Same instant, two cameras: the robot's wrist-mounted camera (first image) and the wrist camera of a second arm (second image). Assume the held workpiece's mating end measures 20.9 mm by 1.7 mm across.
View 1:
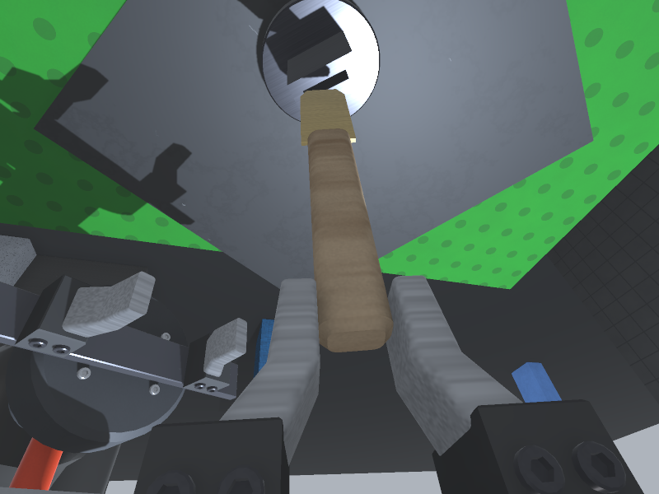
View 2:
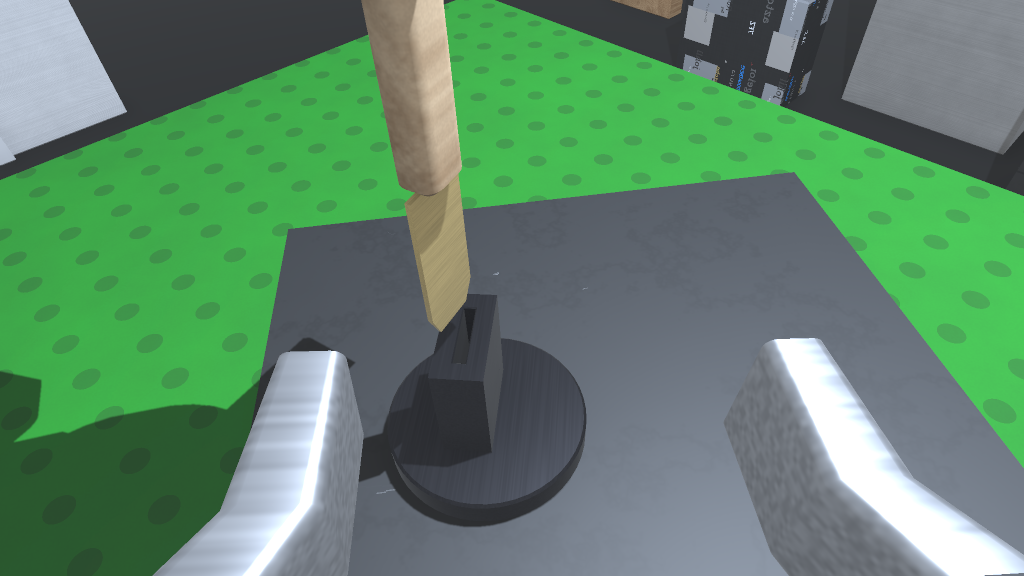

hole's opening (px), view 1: [325, 84]
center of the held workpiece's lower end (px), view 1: [321, 90]
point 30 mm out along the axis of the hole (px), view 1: [330, 108]
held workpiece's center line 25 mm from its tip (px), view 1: [324, 112]
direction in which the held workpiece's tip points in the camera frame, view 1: [-0.07, -0.71, 0.70]
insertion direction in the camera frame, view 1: [-0.08, -0.70, 0.71]
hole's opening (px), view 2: [464, 334]
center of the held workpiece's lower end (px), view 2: [452, 315]
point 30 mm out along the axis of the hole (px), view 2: [454, 266]
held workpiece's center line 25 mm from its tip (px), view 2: [443, 256]
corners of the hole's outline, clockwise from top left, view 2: [463, 307], [475, 308], [465, 363], [452, 362]
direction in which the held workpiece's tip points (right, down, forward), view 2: [0.04, 0.69, 0.72]
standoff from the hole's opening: 11.1 mm
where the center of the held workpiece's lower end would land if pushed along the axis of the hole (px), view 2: [456, 339]
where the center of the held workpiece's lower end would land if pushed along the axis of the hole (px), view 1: [320, 82]
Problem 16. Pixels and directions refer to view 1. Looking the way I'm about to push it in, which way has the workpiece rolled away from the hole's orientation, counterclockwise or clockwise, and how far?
Clockwise, 23°.
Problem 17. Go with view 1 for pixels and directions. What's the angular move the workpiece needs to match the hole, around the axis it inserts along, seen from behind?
23 degrees counterclockwise
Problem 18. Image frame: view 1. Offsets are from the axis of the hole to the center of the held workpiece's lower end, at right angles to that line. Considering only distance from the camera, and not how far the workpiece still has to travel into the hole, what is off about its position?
It is too close to the camera
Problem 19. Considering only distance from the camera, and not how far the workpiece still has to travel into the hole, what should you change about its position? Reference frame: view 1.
Move it farther from the camera
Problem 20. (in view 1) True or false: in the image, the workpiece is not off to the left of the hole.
False
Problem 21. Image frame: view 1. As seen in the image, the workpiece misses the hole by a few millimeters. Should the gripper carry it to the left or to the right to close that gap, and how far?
To the right, 2.7 mm
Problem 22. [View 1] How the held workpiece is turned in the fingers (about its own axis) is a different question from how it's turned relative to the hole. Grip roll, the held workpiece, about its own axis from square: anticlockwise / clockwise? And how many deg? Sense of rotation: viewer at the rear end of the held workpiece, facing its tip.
4° anticlockwise
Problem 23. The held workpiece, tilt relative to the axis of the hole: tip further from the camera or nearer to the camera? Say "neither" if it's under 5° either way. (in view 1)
neither
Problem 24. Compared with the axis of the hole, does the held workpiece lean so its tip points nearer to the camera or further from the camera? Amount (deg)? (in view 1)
1° nearer
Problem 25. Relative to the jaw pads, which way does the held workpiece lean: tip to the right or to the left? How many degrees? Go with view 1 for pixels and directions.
0°
